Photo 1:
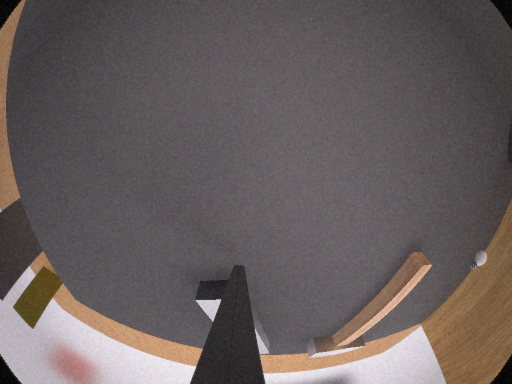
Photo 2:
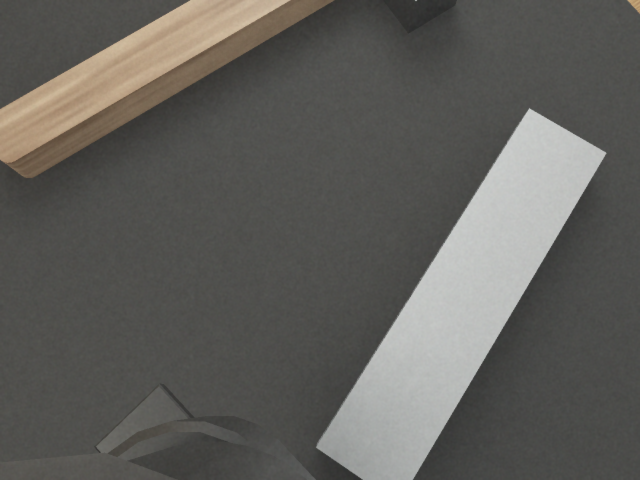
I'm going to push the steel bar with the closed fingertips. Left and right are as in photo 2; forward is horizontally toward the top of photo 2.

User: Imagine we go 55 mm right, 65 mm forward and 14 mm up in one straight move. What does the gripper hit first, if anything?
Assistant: The steel bar
